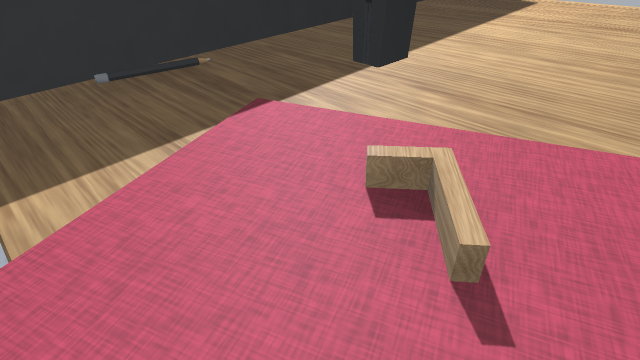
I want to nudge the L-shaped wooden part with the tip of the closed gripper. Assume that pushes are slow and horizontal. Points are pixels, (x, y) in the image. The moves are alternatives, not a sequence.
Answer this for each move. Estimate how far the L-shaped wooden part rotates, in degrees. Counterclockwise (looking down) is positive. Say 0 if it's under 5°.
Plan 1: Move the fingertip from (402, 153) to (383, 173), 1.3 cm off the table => 24
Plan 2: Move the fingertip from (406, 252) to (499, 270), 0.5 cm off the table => 27
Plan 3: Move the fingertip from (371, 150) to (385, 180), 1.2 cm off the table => 25
